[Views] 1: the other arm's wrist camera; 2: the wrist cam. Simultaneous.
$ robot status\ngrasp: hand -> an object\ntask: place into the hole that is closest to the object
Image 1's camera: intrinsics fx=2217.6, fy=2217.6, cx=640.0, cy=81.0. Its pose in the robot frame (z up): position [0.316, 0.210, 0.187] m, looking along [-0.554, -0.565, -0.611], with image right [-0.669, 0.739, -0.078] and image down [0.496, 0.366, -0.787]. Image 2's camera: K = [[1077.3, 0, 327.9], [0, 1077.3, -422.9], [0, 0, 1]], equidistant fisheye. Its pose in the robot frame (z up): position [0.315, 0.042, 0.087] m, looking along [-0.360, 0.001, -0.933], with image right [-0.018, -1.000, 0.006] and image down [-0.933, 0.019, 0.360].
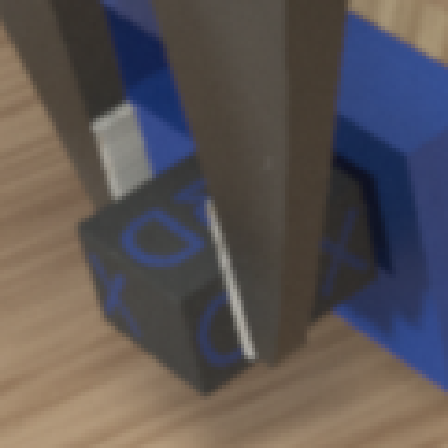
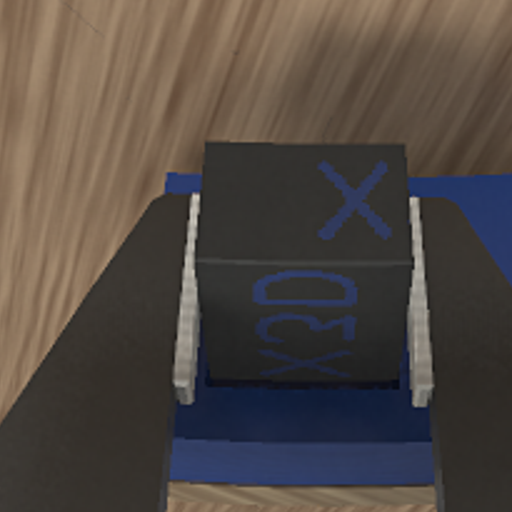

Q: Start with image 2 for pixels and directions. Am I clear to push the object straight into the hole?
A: Yes. It's lined up and straight, so slide it straight in.
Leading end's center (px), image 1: (316, 195)
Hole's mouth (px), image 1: (329, 191)
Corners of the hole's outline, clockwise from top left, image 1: (263, 104), (375, 176), (395, 278), (286, 204)
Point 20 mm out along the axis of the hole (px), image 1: (186, 284)
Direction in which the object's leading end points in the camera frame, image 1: [0.69, -0.48, 0.54]
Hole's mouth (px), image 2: (302, 330)
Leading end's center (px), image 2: (304, 325)
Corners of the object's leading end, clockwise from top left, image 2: (218, 270), (391, 272), (397, 381), (210, 379)
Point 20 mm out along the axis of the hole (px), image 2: (304, 232)
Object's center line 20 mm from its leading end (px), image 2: (304, 227)
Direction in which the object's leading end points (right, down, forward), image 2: [-0.02, 0.93, 0.37]
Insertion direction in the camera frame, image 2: [-0.02, 0.93, 0.36]
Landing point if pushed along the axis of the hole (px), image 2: (304, 332)
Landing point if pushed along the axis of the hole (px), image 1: (327, 188)
